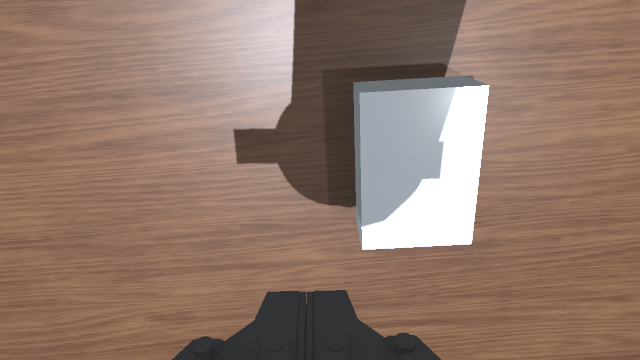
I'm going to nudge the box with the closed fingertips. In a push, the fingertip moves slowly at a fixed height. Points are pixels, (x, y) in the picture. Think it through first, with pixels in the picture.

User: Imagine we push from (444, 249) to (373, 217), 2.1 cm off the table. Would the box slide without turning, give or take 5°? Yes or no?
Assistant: Center of mass: (412, 163)
Looking along the push, its line passes 4.9 cm left of the center of mass.
Pushing on the left turns it clockwise.
Answer: No
